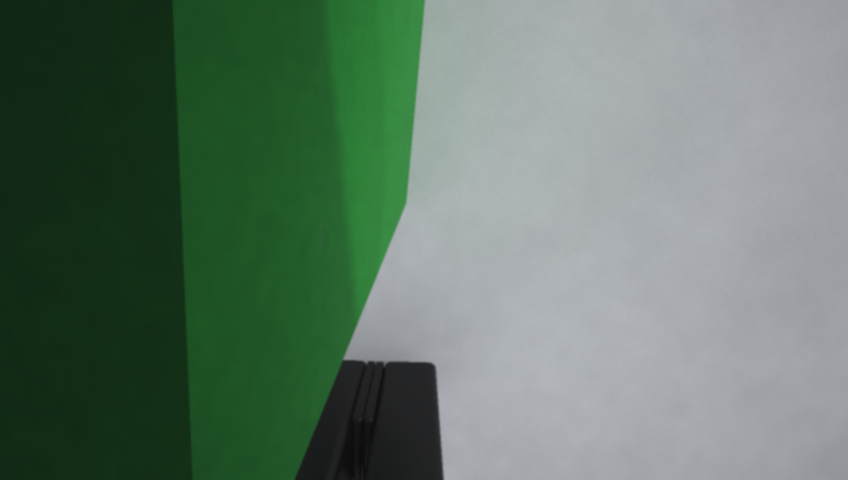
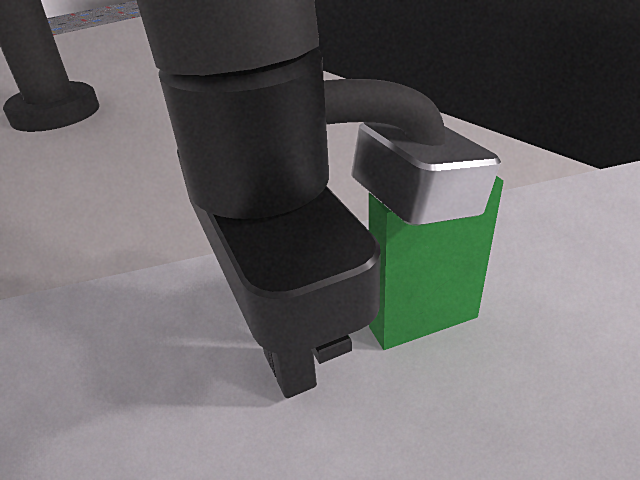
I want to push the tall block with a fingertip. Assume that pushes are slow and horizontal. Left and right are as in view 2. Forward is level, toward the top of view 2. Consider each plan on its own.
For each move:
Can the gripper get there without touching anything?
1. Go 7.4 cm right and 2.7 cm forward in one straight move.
No
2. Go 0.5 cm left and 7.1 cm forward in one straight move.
Yes
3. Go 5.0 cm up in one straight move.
Yes
